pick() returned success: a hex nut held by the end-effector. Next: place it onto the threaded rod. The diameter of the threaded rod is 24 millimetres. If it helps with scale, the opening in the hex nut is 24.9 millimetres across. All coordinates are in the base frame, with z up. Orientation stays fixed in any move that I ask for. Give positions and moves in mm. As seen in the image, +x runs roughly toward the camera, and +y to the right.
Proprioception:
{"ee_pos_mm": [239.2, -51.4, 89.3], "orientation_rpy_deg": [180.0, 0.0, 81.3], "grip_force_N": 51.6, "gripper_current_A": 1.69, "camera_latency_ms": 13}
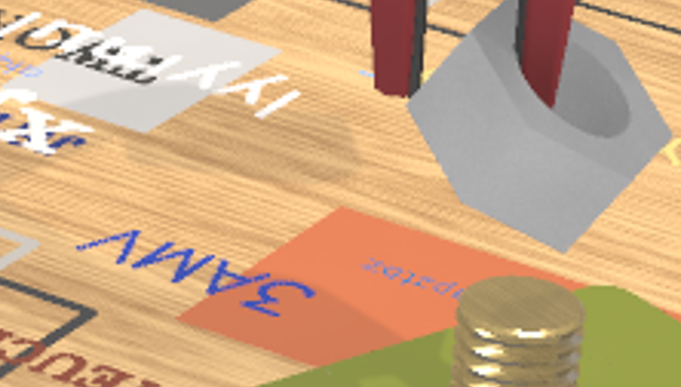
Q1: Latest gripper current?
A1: 1.69 A
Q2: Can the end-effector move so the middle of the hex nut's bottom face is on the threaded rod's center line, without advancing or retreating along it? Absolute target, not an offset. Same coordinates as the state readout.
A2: [243.0, -46.6, 89.3]
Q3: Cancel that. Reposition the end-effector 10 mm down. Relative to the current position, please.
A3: [0.0, 0.0, -10.0]
